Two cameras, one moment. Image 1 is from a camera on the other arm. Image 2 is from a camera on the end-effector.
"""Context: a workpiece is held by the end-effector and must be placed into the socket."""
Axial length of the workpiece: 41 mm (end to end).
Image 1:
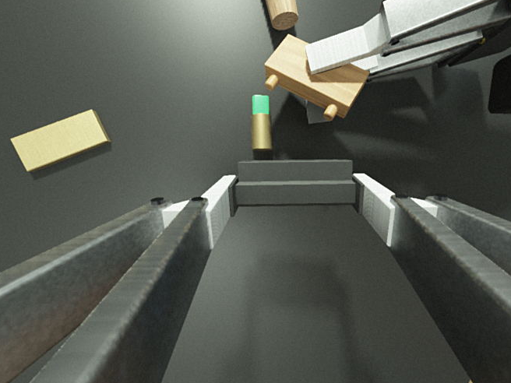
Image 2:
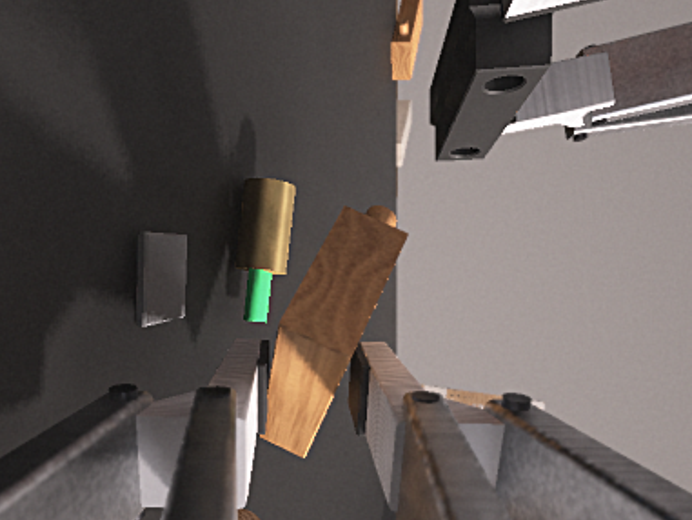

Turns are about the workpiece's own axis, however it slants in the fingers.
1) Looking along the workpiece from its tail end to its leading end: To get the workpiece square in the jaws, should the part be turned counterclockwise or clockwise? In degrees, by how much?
Counterclockwise, 6°
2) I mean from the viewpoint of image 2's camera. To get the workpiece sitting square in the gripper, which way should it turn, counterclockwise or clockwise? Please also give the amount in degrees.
Counterclockwise, 6°
